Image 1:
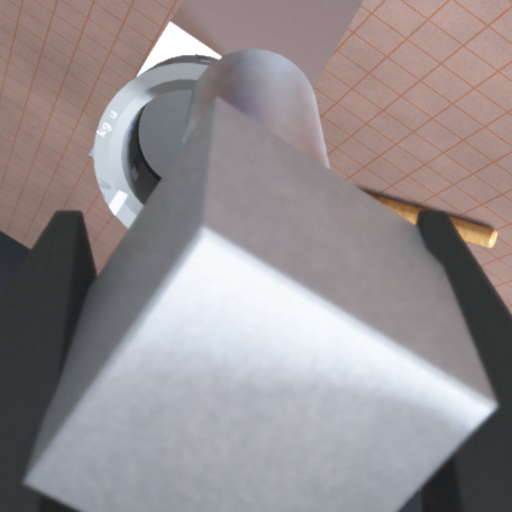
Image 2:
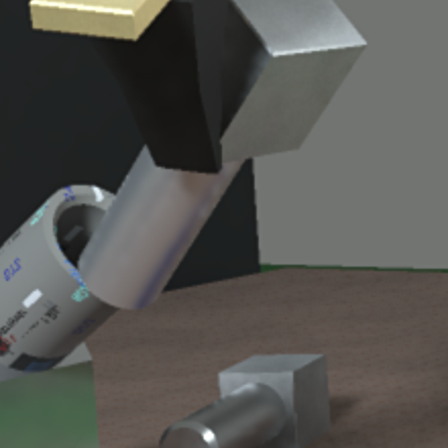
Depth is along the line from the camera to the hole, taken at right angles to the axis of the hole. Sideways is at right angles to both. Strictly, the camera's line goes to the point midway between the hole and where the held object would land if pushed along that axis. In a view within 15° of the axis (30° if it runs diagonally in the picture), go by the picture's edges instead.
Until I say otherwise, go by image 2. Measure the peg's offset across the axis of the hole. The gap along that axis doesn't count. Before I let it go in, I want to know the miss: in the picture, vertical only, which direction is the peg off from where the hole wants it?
Down
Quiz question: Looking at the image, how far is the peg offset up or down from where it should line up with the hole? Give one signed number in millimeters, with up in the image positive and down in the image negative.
-10.3 mm
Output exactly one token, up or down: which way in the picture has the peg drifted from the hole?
down
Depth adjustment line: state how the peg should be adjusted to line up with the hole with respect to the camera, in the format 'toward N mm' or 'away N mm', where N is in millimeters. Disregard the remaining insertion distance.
away 10.0 mm
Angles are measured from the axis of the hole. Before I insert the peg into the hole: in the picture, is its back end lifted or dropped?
Lifted
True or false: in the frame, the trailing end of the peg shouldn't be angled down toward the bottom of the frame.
False
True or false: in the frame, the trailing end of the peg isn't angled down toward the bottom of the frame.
True
